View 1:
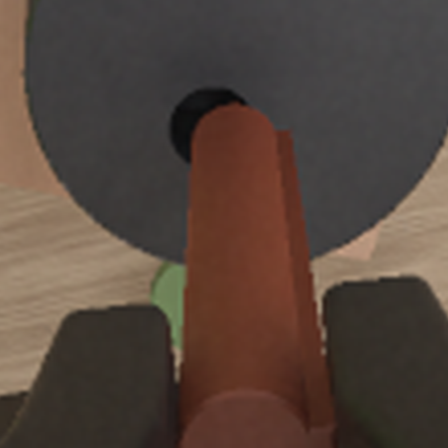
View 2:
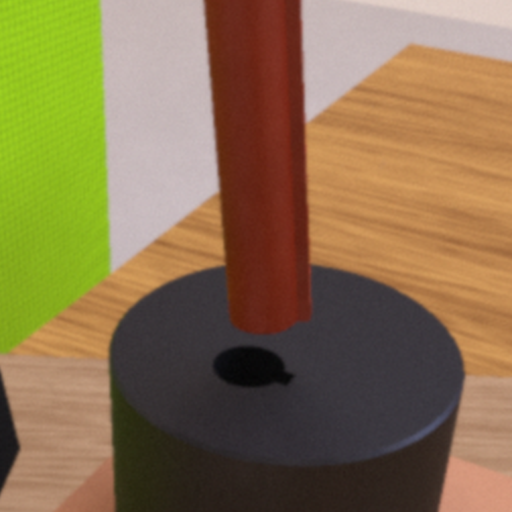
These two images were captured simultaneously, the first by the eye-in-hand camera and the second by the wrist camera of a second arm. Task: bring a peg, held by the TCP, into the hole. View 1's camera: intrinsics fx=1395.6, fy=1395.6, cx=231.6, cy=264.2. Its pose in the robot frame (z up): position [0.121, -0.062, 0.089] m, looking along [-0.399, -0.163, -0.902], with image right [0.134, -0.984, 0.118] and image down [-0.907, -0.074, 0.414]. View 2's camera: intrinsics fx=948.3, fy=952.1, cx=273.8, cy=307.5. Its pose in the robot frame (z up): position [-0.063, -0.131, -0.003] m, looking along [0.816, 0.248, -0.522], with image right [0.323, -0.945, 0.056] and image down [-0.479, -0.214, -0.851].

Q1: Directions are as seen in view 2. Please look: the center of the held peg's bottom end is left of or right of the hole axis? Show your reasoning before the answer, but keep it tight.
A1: Tip at [264, 317], hole at [249, 366]
Gap along the axis ≈ 9.3 mm
Pushed straight in, it lands at [262, 365]
Its miss has a component of 13.0 px right
Scale that way ≈ 5.99 px/mm
Offset = 13.0 / 5.99 = 2.2 mm
=> Right
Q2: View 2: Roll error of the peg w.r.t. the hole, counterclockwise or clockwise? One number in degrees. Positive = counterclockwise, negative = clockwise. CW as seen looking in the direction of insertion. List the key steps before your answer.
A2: Across its tip, its midline runs from [226, 317] to [303, 317]
Matched to the hole, that would run from [231, 310] to [299, 325]
So it's rolled about 22° counterclockwise
=> 22
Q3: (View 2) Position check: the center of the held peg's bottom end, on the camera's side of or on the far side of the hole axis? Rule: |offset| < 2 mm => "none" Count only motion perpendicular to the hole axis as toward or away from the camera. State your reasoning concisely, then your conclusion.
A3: View 2: tip at [264, 317], hole at [249, 366]
View 1: tip at [234, 145], hole at [212, 128]
Let g be the gap along the axis, d the offset away from view 2's camera, and s the offset to the right in view 2
s ≈ 2.2 mm
In view 2 it looks 7.9 mm out along the axis: 0.82 g + 0.57 d = 7.9
In view 1 it looks 3.0 mm out along the axis: 0.34 g - 0.93 d + 0.11 s = 3.0
Solving: g = 9.3 mm, d = 0.4 mm
=> none
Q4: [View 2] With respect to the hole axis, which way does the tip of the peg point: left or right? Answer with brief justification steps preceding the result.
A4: Tip at [264, 317]
30 mm back along its center line: [254, 139]
If it were straight, that would be at [275, 142]
The difference has a component of 21.5 px left
At about 6.85 px/mm, that's 21.5 / 6.85 = 3.1 mm
Its tail end leans asin(3.1 / 30) = 6° that way, so its tip points right
=> Right
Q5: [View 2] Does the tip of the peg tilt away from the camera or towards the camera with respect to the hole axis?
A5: Towards
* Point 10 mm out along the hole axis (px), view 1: [220, 153]
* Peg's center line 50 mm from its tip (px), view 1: [240, 307]
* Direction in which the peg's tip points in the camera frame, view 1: [-0.01, -0.40, 0.92]
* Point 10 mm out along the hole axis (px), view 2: [251, 314]
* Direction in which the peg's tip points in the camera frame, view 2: [0.05, 0.87, 0.49]
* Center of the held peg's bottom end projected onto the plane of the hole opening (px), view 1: [226, 122]
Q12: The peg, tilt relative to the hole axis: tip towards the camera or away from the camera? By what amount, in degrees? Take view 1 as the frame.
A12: Away, 3 deg
